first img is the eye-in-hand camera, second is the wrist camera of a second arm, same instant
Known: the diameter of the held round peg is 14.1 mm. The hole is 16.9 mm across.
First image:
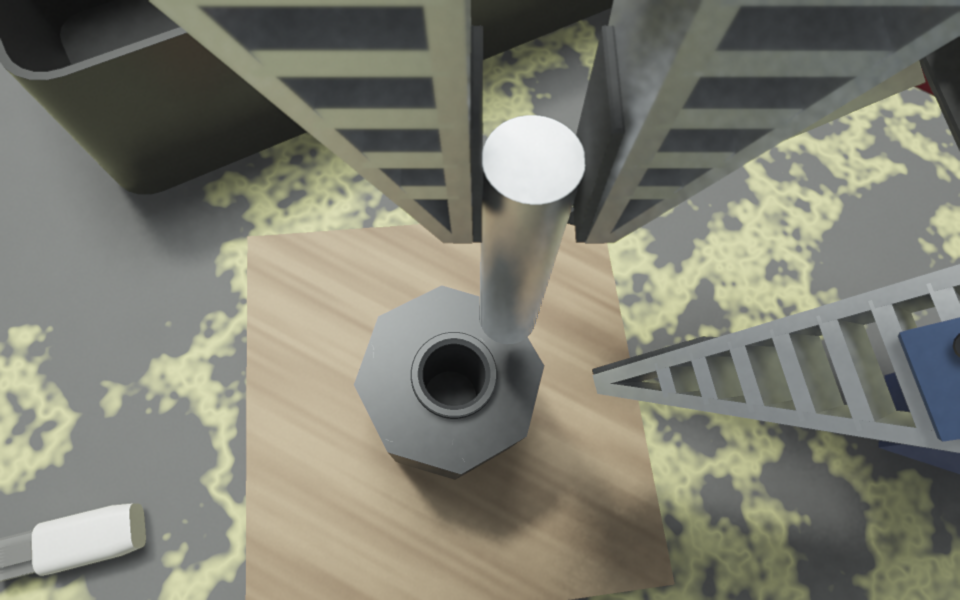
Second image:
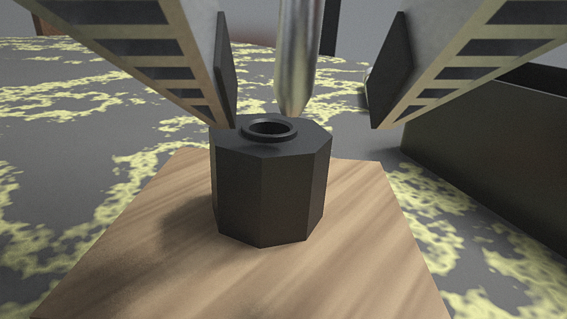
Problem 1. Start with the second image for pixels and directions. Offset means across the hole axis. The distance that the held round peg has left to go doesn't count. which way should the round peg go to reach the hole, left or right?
left
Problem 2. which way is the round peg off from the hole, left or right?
right
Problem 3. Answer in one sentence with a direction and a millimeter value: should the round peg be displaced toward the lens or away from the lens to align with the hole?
It should be displaced 14.5 mm away from the lens.
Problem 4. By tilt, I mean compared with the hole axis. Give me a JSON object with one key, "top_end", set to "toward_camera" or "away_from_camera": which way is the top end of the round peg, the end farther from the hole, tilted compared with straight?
{"top_end": "away_from_camera"}
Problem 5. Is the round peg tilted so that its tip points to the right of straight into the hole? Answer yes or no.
no
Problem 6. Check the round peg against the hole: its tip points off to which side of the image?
Left
